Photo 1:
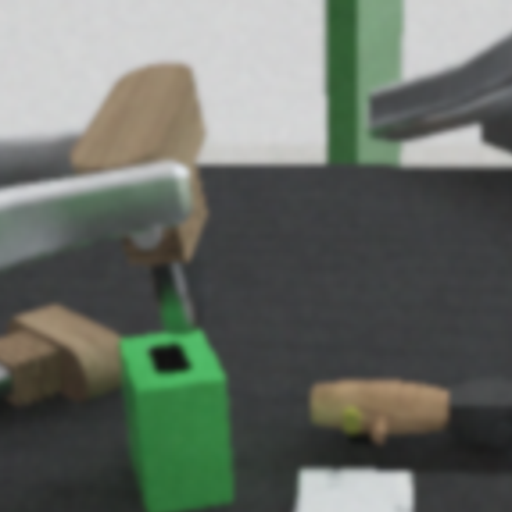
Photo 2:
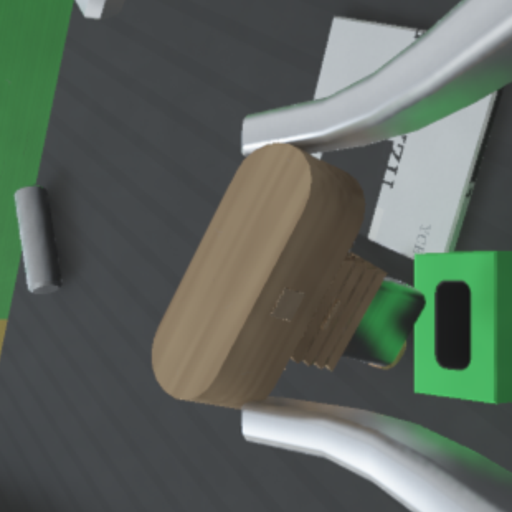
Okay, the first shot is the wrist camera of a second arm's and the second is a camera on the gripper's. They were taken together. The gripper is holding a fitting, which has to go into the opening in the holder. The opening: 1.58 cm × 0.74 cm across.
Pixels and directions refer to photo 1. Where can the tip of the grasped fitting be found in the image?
x=188, y=313
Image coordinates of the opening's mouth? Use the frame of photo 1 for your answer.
x=169, y=358
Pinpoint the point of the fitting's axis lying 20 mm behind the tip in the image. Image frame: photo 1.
x=167, y=232
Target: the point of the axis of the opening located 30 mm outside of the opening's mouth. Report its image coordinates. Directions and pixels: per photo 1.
x=156, y=220
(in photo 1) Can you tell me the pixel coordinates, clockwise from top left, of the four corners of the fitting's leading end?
x=181, y=293, x=211, y=292, x=197, y=335, x=165, y=336
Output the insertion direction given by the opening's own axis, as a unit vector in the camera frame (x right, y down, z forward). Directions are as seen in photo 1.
[0.05, 0.91, 0.42]
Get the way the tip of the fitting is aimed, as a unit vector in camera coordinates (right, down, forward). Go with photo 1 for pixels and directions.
[0.17, 0.77, 0.62]
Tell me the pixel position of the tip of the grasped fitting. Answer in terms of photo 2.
x=395, y=325
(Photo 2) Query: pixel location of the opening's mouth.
x=452, y=324
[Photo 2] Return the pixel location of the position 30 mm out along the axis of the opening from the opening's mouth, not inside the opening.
x=329, y=329
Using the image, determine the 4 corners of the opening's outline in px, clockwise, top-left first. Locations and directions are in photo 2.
x=436, y=281, x=469, y=281, x=469, y=370, x=436, y=366
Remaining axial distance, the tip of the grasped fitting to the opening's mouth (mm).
9.3 mm
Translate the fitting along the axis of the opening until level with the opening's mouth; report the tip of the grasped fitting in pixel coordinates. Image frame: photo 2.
x=430, y=324
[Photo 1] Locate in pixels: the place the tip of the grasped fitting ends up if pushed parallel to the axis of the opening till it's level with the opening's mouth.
x=192, y=354
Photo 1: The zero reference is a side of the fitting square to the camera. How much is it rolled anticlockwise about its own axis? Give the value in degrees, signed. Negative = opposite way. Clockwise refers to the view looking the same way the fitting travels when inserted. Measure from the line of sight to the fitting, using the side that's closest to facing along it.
-21
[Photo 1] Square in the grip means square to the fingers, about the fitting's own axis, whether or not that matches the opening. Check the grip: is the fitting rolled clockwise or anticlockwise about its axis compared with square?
clockwise
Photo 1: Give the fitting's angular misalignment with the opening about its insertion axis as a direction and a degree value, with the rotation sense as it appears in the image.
clockwise 25 deg
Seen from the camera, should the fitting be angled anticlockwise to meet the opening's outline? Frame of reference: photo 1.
Yes
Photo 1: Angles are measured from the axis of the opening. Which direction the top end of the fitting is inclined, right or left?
It is inclined to the left.
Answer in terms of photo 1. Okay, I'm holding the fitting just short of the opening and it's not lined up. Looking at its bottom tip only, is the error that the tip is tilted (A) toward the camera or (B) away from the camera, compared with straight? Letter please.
B
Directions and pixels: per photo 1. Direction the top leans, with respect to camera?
Toward the camera.
